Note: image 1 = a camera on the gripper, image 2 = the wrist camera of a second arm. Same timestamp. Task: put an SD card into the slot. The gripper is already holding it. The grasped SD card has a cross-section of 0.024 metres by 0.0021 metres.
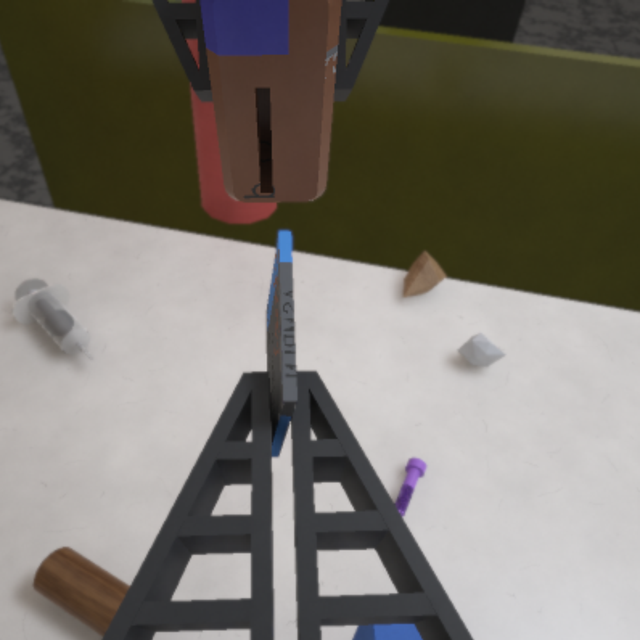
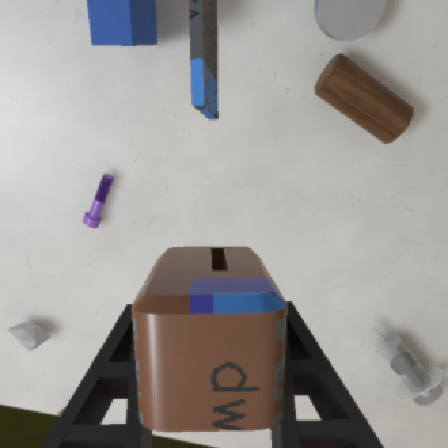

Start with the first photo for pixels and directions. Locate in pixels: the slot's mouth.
[264, 145]
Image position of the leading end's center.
[277, 274]
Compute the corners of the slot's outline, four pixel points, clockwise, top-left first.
[254, 87], [270, 87], [273, 192], [260, 192]
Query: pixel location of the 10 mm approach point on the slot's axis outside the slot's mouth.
[265, 181]
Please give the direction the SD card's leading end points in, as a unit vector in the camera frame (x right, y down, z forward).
[-0.03, -0.89, 0.45]
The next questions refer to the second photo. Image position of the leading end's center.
[206, 113]
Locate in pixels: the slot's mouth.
[218, 258]
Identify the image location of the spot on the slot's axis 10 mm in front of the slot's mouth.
[218, 205]
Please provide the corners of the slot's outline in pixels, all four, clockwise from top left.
[211, 248], [223, 248], [228, 270], [212, 271]
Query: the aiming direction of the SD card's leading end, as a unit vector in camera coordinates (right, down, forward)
[0.01, 0.95, 0.32]
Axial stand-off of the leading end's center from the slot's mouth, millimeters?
26.6 mm
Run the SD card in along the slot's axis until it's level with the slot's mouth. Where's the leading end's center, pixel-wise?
[208, 252]
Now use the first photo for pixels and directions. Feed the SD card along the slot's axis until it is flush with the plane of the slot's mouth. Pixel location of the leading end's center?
[275, 173]
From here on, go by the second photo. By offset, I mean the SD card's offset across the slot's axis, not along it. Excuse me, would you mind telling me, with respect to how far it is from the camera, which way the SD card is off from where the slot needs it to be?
Too far from the camera
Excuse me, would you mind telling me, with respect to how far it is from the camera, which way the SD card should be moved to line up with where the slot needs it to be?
Nearer the camera
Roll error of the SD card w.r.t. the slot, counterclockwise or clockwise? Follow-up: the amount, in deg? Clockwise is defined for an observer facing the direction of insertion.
7° clockwise
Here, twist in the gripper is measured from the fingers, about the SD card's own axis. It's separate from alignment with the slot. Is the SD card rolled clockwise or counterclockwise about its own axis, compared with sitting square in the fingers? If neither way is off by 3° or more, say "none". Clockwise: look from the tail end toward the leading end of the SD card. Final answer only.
clockwise
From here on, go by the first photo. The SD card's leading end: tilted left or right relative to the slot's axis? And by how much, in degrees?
0°
